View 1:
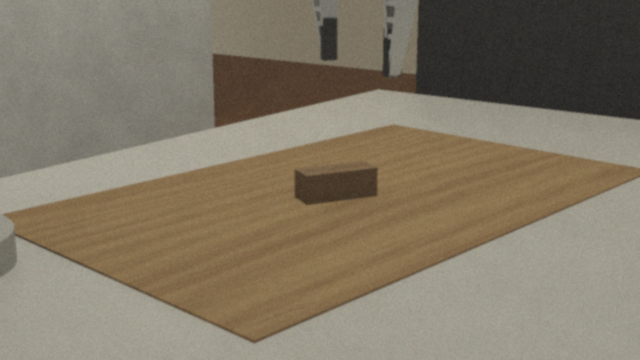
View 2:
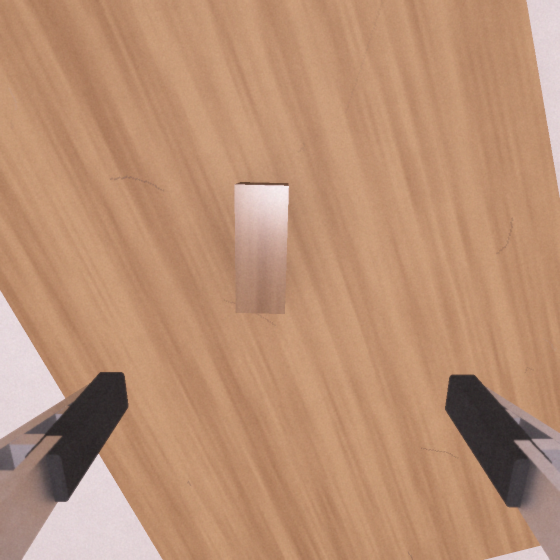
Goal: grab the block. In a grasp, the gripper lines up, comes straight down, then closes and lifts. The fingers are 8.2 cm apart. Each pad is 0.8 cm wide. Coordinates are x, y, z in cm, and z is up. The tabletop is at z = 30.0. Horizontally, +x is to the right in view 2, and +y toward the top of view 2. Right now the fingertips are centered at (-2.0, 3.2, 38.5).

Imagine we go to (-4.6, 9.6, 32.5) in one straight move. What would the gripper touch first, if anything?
Nothing
